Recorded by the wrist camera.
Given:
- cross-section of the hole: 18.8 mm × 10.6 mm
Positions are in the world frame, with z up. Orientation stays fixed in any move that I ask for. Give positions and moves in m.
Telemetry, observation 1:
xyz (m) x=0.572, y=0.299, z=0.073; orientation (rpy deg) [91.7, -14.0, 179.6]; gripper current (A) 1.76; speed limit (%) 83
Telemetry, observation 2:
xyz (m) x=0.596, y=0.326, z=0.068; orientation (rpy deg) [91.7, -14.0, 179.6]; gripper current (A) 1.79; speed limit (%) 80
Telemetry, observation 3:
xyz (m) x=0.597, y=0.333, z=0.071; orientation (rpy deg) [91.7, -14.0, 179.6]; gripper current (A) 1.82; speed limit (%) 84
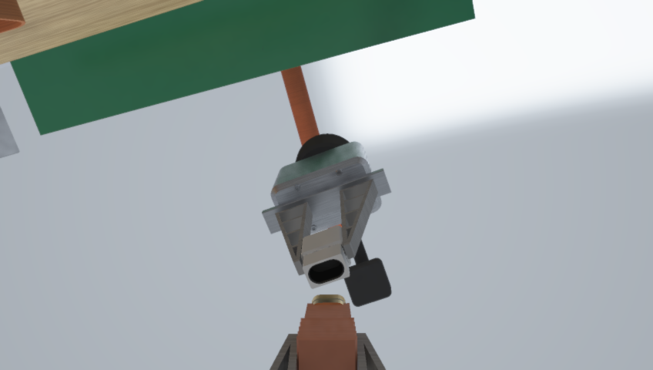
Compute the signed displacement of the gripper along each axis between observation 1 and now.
x=0.025, y=0.034, z=-0.002
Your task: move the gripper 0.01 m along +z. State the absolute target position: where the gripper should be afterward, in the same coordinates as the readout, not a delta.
x=0.597, y=0.333, z=0.081
